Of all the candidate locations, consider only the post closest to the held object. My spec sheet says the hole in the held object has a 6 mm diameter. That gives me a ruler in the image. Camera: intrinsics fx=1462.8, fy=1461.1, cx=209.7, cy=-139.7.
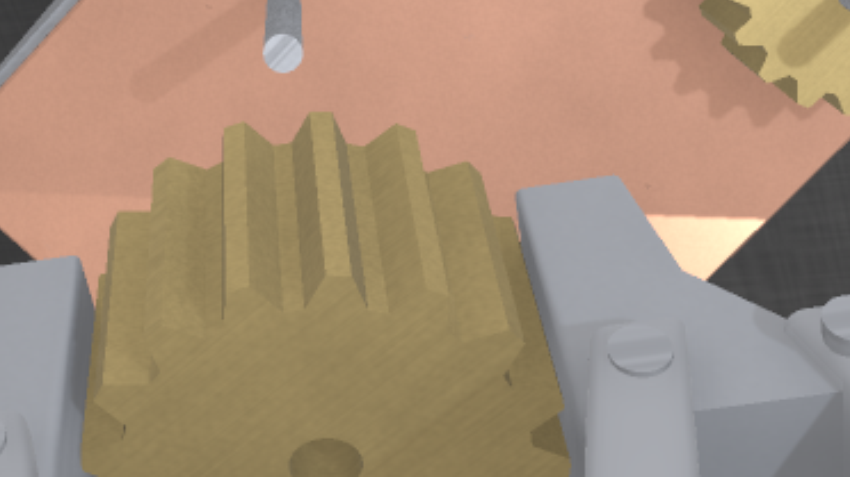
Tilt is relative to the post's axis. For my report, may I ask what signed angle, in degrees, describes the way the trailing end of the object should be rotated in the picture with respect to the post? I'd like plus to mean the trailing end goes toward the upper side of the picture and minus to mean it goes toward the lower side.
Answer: +19°

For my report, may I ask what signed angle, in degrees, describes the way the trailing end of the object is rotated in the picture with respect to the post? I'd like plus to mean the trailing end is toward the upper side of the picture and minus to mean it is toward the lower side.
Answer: -19°

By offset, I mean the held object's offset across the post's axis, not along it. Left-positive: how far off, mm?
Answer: -2.9 mm

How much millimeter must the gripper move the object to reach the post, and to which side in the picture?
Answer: 2.9 mm to the left

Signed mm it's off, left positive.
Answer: -2.9 mm

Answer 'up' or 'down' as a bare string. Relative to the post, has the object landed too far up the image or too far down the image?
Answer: down

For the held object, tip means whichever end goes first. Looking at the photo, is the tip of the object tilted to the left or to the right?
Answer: To the left.
